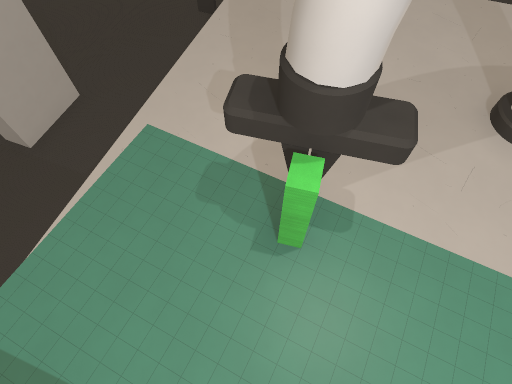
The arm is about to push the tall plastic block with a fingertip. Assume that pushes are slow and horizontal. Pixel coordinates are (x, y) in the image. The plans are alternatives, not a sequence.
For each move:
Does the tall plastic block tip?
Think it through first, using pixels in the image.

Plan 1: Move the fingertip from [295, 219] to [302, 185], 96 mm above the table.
Center of mass: [297, 206]
The push is 96 mm up, and the edge of the base is 16 mm past the center of mass.
Tipping takes table friction over about 0.2, and most tables have more.
Answer: Yes.

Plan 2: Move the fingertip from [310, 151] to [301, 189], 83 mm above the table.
Center of mass: [297, 206]
The push is 83 mm up, and the edge of the base is 16 mm past the center of mass.
Tipping takes table friction over about 0.2, and most tables have more.
Answer: Yes.
